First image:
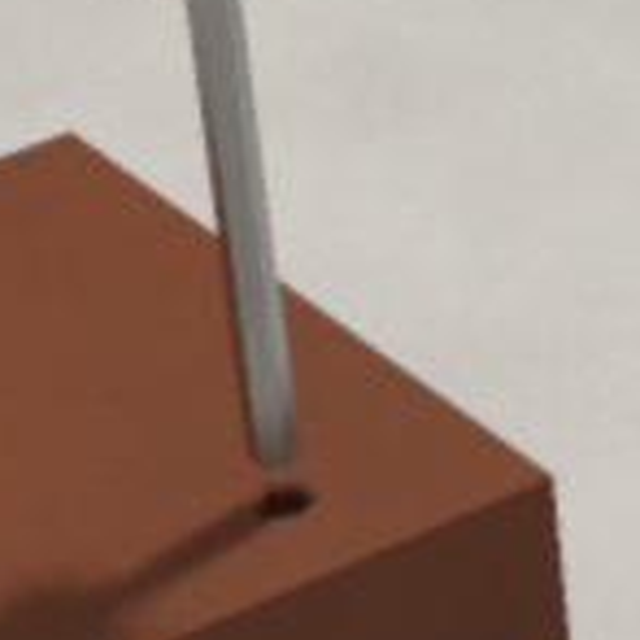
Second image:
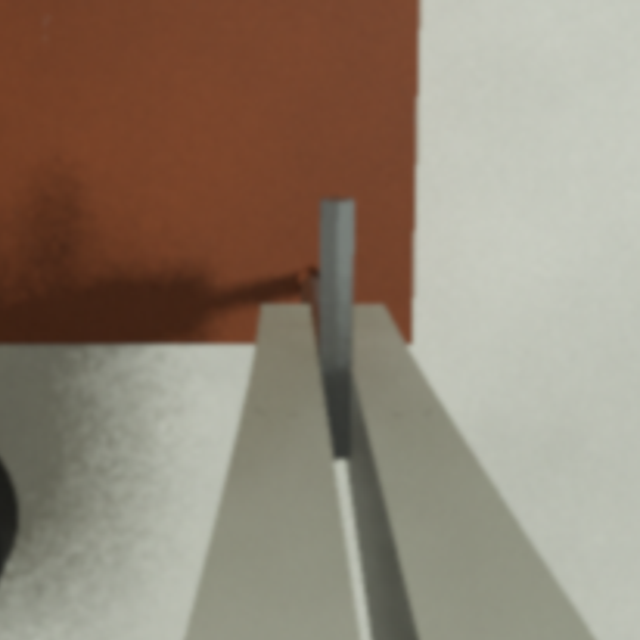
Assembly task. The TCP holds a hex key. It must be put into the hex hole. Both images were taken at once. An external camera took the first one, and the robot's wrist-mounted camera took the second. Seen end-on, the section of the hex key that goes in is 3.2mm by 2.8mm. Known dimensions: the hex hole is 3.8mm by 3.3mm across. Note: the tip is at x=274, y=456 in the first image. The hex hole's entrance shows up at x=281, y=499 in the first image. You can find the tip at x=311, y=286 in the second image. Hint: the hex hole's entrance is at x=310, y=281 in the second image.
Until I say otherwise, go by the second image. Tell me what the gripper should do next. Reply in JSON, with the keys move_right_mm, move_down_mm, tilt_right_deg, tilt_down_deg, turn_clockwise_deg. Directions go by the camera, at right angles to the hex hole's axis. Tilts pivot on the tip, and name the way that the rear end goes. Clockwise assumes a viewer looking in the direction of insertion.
{"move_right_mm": 0.1, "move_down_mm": 0.1, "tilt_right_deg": 0, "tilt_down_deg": 0, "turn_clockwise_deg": 0}
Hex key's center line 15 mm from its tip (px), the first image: x=244, y=237
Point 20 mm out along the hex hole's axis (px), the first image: x=243, y=208
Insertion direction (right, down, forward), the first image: [0.08, 0.89, 0.45]
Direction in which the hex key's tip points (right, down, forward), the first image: [0.08, 0.89, 0.45]
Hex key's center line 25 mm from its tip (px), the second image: x=318, y=334
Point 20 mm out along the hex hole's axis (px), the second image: x=316, y=319
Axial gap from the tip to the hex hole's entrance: 3.1 mm
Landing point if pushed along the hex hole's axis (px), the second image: x=310, y=281
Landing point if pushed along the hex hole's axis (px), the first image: x=279, y=499
